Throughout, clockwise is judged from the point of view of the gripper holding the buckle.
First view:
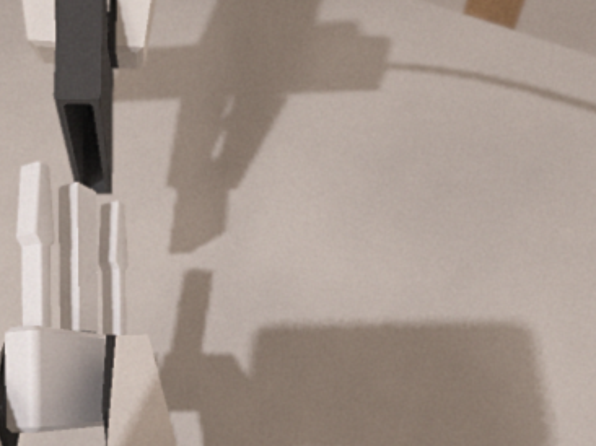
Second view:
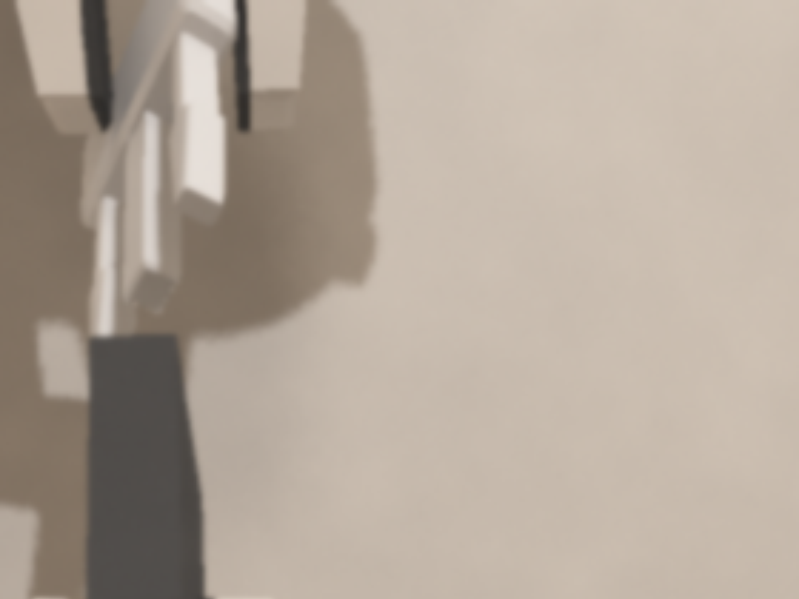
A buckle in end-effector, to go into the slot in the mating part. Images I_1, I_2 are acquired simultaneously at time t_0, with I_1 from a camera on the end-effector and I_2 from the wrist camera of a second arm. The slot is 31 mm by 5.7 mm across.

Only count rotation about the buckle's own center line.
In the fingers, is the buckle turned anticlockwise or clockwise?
Anticlockwise

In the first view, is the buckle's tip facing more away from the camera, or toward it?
Away
